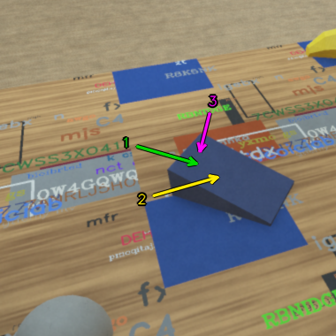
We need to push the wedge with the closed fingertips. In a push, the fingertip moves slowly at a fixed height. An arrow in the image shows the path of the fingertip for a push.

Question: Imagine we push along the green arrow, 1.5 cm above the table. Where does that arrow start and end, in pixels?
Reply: From (137, 146) to (196, 163)

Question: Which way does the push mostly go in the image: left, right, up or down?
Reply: right

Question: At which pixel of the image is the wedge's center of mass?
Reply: (221, 177)

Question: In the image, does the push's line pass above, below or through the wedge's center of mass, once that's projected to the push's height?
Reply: Through it

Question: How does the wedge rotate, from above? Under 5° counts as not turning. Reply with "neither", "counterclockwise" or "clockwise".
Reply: neither
